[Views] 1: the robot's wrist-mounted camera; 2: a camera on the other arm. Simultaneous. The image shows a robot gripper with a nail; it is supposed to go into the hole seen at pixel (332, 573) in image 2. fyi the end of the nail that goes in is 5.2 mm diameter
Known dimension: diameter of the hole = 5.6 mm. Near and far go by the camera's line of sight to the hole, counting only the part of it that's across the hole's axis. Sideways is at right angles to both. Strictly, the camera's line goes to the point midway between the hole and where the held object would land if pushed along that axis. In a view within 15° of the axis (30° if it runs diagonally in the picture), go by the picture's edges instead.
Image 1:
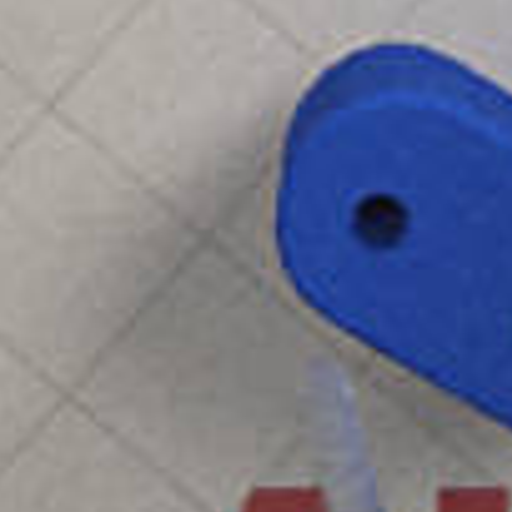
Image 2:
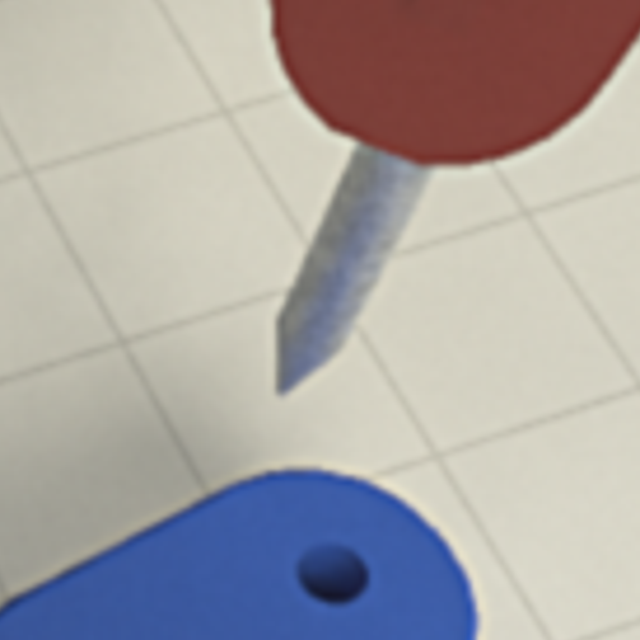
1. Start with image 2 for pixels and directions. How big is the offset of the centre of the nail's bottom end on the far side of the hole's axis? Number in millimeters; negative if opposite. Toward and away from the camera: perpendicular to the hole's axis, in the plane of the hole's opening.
5.5
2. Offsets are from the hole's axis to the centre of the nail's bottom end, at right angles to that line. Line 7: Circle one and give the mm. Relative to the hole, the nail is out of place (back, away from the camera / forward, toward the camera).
Back, away from the camera, 5.5 mm
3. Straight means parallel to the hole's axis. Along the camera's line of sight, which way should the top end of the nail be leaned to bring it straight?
Away from the camera
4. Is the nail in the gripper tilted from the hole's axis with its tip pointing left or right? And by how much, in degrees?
right, 0.1°
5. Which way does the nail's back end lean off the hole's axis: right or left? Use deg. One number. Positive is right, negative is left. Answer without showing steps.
-0.1
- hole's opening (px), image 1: (380,222)
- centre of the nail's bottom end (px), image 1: (315,361)
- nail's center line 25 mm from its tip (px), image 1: (343,485)
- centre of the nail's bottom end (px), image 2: (281,392)
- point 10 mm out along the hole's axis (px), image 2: (380,498)
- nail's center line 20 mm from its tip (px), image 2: (366,218)
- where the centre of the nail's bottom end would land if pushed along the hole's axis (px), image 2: (244,466)
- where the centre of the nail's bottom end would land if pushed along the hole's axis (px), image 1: (317,324)
